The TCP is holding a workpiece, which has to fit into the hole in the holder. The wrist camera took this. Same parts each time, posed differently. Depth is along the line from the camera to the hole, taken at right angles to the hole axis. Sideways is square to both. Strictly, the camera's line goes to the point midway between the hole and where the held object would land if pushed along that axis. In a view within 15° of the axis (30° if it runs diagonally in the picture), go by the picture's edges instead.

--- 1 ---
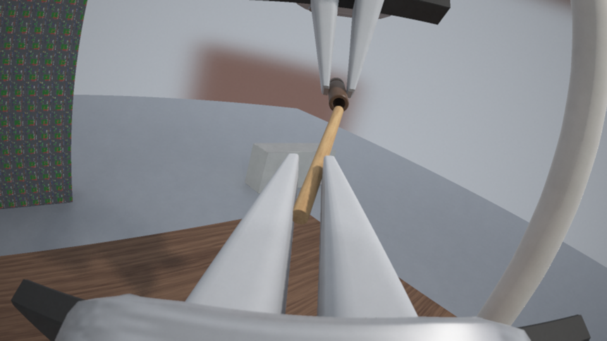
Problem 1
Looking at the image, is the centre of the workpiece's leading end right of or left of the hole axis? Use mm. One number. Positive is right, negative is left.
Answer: -0.6
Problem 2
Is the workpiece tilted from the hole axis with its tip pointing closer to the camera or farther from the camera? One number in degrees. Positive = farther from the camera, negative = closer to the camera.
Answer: 2
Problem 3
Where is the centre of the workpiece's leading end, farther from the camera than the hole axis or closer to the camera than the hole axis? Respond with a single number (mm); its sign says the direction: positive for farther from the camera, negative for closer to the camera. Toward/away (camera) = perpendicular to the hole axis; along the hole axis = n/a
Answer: 2.2
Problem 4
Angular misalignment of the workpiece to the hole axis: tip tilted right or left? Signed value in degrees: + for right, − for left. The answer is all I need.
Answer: 9
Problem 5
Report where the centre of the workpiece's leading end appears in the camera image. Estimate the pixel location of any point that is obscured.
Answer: [338, 110]
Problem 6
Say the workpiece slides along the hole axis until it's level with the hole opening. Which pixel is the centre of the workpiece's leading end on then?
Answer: [338, 109]
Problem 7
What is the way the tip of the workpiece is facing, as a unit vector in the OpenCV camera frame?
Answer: [0.22, -0.50, 0.84]

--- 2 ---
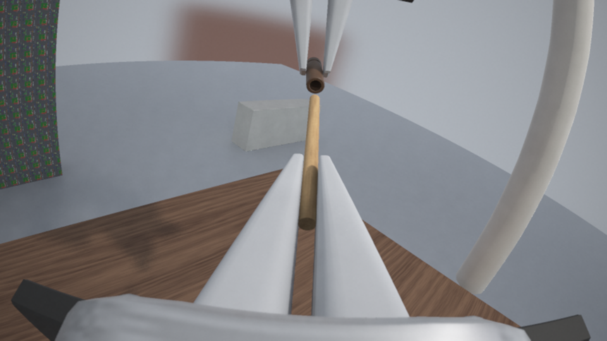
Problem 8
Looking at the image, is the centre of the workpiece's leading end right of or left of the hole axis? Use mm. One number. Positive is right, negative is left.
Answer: -0.8
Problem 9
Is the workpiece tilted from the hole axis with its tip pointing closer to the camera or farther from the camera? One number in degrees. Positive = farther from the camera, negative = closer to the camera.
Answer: 4
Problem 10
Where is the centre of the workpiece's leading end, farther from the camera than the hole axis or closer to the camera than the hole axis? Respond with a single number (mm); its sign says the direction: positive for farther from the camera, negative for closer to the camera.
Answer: -0.8
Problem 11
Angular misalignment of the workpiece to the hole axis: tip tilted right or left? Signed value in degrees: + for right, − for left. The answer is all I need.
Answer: 3
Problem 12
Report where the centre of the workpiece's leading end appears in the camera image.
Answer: [314, 99]
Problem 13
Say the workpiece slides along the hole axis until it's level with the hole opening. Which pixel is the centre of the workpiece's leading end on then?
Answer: [313, 84]
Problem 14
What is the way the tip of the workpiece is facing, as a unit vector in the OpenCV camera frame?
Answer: [0.05, -0.58, 0.81]

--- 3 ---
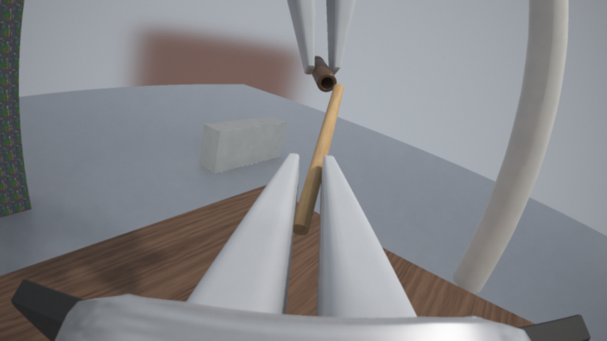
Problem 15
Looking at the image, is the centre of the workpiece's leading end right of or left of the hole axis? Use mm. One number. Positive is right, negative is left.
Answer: 2.9
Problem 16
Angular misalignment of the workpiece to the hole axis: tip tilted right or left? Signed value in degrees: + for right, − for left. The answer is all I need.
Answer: 20
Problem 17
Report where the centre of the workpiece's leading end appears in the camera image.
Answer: [338, 88]
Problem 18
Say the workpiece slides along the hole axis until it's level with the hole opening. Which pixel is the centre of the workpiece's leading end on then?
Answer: [335, 82]
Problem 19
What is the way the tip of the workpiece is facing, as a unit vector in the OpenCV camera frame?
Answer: [0.21, -0.66, 0.72]

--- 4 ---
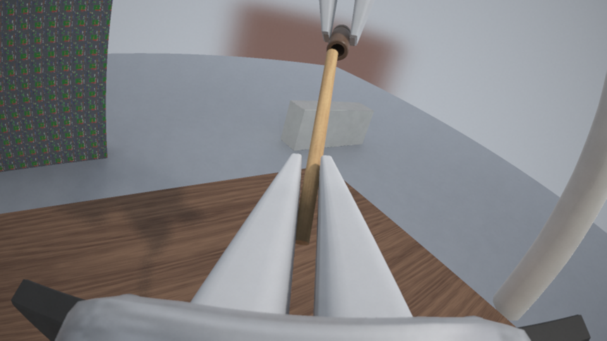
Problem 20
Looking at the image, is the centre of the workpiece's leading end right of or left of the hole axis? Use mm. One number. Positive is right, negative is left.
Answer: -1.5
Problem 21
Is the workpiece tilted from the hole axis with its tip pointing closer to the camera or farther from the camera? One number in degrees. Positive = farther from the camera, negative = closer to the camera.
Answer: -21
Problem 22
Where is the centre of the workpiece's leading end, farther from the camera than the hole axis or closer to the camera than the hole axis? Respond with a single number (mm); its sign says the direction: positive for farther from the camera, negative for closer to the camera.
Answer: 0.5
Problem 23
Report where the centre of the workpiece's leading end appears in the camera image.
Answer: [332, 53]
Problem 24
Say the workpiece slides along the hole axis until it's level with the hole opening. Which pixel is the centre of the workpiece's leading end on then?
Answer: [333, 50]
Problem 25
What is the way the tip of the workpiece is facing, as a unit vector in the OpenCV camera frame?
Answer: [0.16, -0.86, 0.48]

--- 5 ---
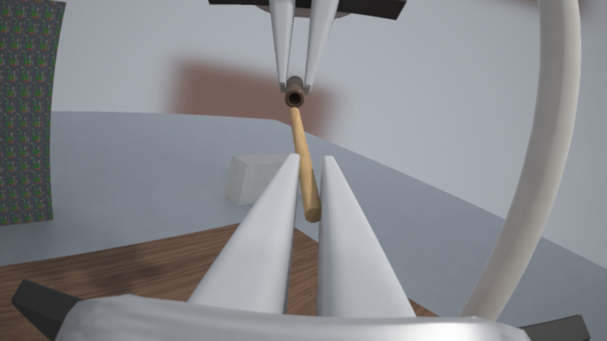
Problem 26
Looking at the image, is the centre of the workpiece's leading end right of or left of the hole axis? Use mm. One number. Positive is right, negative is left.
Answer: -0.1
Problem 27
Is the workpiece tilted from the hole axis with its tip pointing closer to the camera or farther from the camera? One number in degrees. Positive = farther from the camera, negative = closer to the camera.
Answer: 0
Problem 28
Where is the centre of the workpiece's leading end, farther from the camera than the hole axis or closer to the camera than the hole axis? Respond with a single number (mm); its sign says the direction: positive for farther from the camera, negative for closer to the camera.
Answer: 4.5
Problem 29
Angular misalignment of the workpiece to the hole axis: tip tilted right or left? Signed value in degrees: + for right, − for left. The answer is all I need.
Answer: -4
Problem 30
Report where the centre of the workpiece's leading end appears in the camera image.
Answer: [294, 112]
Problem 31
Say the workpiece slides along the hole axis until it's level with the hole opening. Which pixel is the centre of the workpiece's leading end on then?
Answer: [294, 109]
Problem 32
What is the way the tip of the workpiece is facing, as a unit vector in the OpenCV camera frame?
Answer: [-0.09, -0.49, 0.87]

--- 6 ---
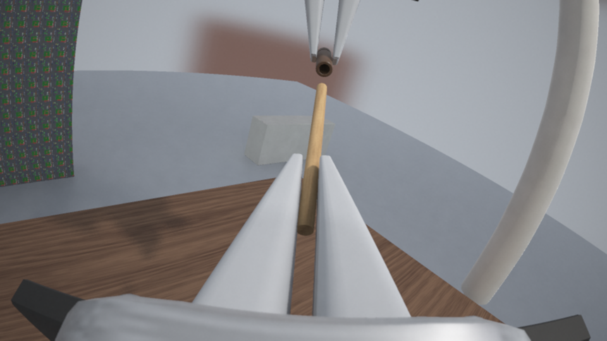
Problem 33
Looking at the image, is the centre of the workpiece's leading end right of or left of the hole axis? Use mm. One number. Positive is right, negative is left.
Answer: -1.1
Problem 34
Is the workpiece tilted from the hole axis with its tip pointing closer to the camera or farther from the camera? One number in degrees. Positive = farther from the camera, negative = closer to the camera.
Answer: -6
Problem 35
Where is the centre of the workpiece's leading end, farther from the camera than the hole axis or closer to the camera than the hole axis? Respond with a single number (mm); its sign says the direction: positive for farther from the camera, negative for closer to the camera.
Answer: -1.2
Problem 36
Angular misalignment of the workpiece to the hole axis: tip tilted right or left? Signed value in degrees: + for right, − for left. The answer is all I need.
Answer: 3
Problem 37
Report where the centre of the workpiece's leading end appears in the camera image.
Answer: [321, 87]
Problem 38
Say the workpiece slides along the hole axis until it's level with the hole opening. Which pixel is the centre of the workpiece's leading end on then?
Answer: [321, 66]
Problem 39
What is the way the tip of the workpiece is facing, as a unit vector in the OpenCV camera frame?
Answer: [0.10, -0.66, 0.74]
